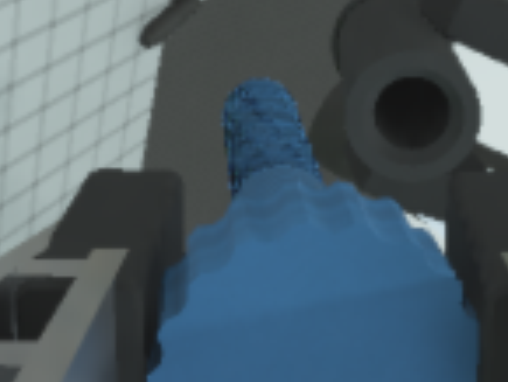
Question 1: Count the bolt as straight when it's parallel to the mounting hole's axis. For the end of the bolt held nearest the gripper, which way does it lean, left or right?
right

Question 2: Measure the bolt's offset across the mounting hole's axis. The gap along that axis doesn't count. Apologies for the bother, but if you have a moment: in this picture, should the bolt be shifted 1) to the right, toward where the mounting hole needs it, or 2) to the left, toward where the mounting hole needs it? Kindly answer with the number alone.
1

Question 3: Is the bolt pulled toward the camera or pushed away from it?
pulled

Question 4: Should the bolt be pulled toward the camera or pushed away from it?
pushed

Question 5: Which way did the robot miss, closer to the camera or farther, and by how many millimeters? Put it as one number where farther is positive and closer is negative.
-3 mm
